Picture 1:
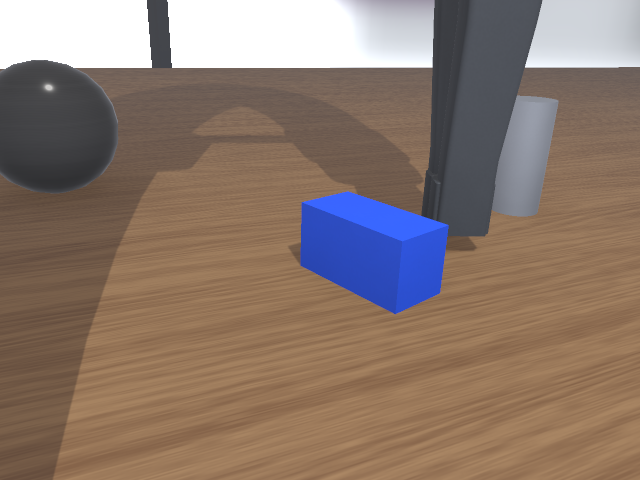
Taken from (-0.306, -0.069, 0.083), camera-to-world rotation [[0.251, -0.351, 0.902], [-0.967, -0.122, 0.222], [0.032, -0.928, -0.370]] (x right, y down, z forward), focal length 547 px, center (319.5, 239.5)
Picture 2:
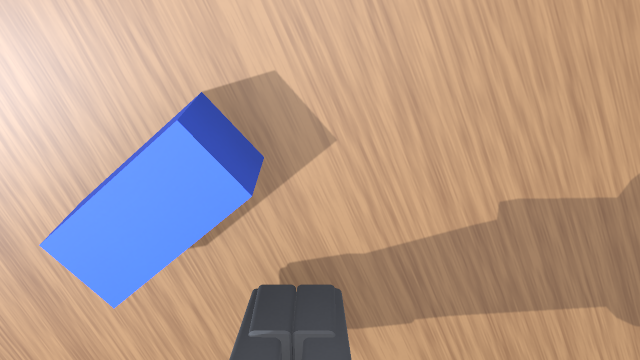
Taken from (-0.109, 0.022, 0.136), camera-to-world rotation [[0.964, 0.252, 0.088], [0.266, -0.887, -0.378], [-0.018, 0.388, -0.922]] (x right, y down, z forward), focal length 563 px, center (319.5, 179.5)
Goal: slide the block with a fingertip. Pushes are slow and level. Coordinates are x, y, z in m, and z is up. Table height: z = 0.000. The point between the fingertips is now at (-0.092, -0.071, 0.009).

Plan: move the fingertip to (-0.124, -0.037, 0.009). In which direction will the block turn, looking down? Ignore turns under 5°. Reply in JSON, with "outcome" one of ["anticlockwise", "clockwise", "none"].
{"outcome": "anticlockwise"}

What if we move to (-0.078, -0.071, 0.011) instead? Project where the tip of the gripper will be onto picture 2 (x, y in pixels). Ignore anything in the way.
(347, 333)
